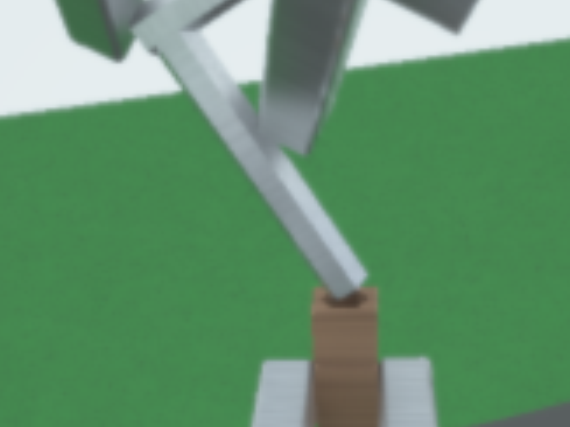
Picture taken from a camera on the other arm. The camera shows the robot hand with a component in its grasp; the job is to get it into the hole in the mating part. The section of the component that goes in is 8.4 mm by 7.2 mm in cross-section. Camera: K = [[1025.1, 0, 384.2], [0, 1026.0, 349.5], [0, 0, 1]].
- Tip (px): (349, 287)
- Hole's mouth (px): (344, 298)
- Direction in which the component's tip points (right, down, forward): [0.52, 0.74, 0.42]
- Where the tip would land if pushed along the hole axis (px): (349, 302)
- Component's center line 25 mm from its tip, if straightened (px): (345, 155)
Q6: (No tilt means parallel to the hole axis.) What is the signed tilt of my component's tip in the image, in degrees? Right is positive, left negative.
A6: 31°
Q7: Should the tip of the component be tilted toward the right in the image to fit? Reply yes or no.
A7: no
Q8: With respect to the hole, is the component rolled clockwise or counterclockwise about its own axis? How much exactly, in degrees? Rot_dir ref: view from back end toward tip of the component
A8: Can't tell exactly from this view: probably between 15° clockwise and 21° counterclockwise. A closer look or another angle would help.
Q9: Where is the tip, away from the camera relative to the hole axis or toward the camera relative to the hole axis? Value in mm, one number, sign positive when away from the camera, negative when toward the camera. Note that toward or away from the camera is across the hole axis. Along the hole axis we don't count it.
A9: -1.9
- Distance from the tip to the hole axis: 2.2 mm
